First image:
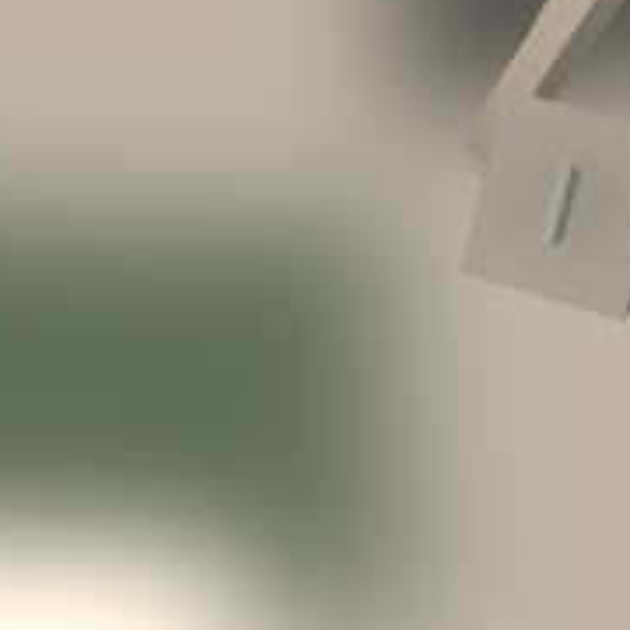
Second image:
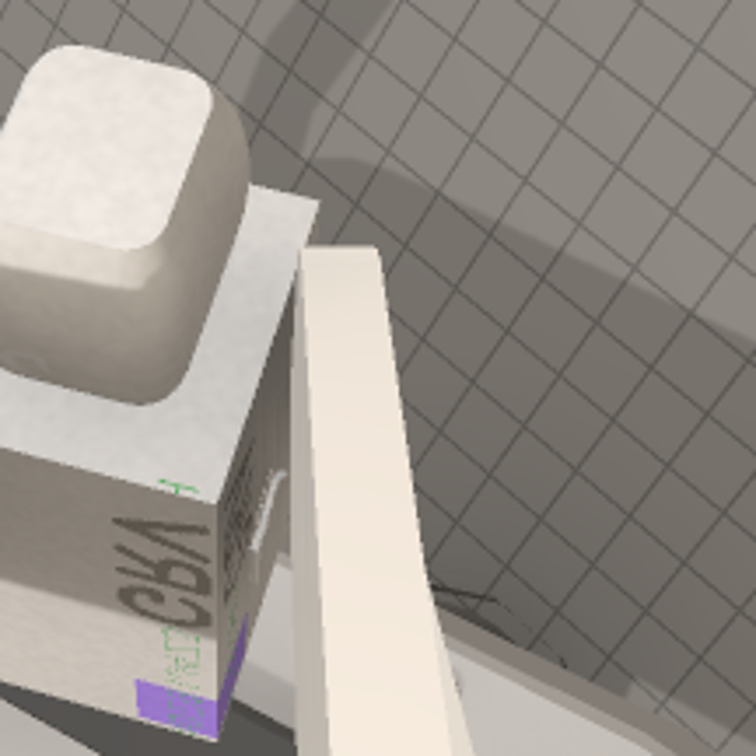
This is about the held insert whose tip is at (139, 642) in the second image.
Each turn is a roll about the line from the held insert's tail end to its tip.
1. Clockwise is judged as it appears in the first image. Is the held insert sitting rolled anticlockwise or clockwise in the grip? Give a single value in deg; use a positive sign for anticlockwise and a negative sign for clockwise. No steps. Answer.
17
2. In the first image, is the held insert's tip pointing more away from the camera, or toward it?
Toward
